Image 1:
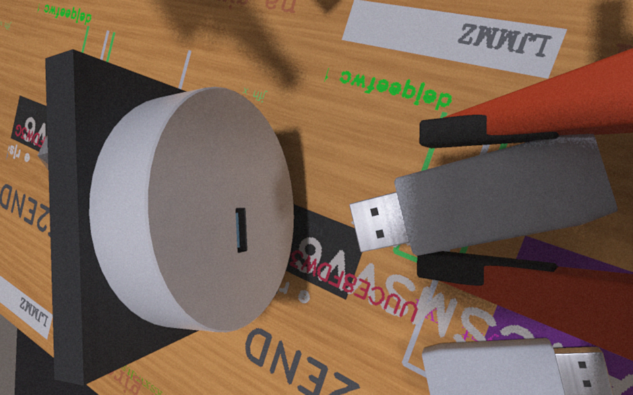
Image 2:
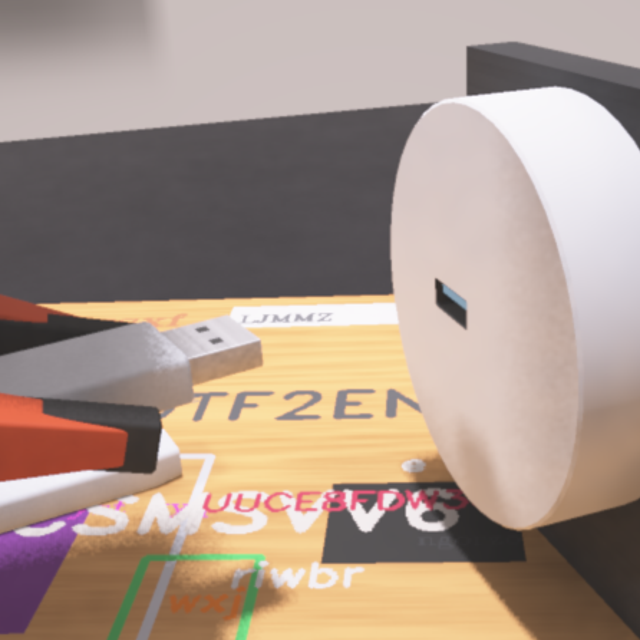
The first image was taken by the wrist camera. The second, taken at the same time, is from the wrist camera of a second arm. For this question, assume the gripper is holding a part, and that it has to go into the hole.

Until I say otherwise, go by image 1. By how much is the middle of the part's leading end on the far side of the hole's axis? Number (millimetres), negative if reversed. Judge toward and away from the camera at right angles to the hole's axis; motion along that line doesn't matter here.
0.0

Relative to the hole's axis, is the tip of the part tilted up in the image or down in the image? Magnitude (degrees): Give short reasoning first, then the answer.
Tip at [357, 227]
50 mm back along its center line: [598, 172]
If it were straight, that would be at [608, 220]
The difference has a component of 48.5 px up in the image
At about 5.18 px/mm, that's 48.5 / 5.18 = 9.4 mm
Its rear end leans asin(9.4 / 50) = 11° that way, so its tip points down in the image
Answer: Down, 11°
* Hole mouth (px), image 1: [241, 229]
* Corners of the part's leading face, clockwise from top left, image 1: [348, 203], [354, 203], [365, 250], [360, 252]
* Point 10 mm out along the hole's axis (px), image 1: [272, 229]
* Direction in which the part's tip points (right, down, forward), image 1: [-0.89, 0.25, 0.38]
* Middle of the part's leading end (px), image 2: [246, 339]
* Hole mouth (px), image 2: [450, 303]
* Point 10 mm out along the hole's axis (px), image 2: [392, 313]
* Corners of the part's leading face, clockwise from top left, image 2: [228, 314], [261, 338], [264, 366], [231, 340]
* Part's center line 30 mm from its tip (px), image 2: [46, 392]
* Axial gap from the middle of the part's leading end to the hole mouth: 33.7 mm
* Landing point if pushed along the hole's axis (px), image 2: [450, 302]
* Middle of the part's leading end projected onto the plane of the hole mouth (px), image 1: [241, 230]
